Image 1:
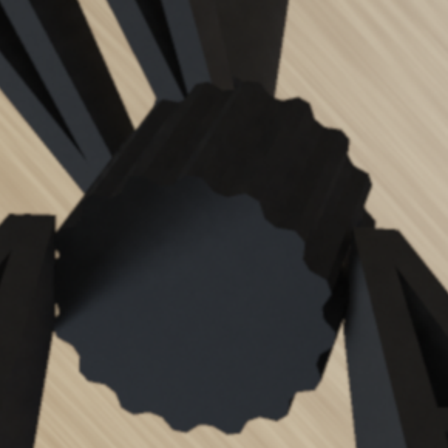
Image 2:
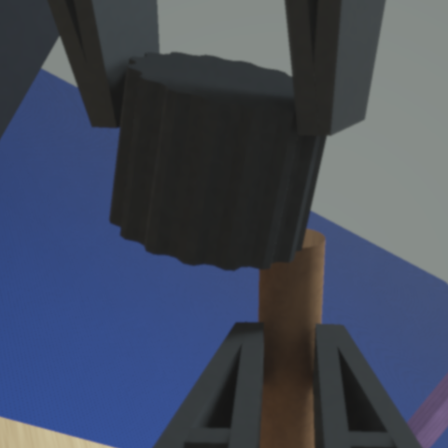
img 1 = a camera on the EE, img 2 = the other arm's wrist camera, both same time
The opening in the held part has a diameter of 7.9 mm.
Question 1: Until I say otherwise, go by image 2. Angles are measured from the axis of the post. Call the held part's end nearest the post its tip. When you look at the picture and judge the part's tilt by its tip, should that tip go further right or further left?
The tip should go further right.
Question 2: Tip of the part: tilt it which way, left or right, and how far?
9° to the right
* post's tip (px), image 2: (292, 237)
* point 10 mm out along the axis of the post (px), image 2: (295, 151)
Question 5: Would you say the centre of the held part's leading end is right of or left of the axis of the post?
left
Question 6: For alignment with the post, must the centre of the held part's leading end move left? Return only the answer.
no
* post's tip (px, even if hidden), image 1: (172, 283)
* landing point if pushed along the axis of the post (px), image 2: (207, 251)
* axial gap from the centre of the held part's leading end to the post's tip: 0.0027 m
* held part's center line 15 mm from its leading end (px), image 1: (191, 300)
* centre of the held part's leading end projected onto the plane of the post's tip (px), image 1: (246, 187)
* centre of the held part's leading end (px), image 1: (244, 203)
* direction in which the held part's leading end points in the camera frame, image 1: [0.25, -0.43, 0.87]
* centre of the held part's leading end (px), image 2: (207, 228)
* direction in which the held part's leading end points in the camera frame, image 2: [-0.19, 0.88, 0.42]
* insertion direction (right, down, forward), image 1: [0.08, -0.42, 0.90]
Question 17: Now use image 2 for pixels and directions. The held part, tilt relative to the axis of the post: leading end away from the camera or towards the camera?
away
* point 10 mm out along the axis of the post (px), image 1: (157, 347)
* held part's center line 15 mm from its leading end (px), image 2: (230, 92)
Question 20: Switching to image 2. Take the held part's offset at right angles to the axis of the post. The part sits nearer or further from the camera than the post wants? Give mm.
Nearer, 5.5 mm.
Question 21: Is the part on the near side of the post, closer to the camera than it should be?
Yes
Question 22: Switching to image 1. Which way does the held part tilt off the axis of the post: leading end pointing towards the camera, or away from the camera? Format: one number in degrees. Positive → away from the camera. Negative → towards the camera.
-3
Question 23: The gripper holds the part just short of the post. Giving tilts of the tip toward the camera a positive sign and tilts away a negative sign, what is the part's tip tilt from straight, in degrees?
+3°
